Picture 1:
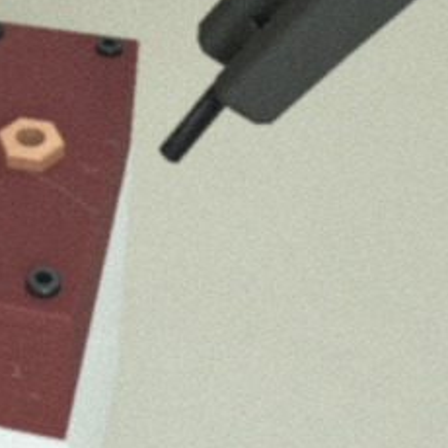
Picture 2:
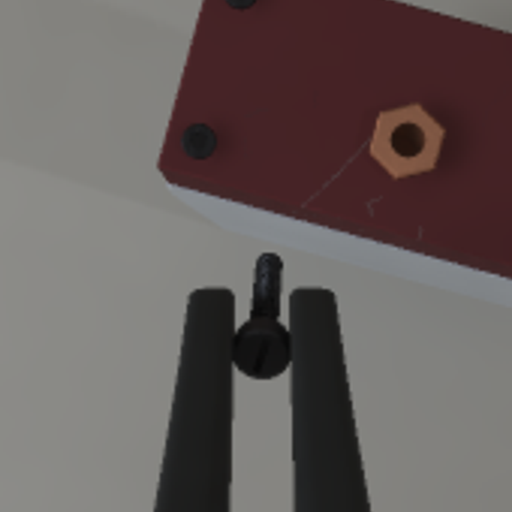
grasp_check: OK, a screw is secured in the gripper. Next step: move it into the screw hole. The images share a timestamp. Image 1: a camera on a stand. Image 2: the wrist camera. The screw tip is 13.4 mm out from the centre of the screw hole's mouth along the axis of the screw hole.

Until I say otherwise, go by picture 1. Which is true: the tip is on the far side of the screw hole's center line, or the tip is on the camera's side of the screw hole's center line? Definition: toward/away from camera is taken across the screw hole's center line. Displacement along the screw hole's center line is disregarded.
camera's side

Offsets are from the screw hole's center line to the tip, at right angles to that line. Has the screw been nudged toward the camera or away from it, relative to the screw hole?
Toward it

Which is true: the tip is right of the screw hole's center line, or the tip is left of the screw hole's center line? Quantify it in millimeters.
right, 22.8 mm

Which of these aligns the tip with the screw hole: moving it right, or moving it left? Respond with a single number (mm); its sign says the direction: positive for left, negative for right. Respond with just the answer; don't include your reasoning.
22.8

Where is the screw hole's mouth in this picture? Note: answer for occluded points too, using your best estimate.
[30, 137]

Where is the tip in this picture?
[168, 154]

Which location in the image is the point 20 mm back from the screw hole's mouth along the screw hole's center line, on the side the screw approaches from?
[33, 43]

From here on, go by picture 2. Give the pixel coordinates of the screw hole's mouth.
[408, 140]

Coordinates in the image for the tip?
[269, 263]

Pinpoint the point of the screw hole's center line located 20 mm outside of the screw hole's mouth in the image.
[423, 121]

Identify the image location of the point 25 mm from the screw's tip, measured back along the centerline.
[262, 349]

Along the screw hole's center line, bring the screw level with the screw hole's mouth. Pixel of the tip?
[268, 266]

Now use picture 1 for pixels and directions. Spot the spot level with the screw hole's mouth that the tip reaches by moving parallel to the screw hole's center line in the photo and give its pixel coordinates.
[161, 219]
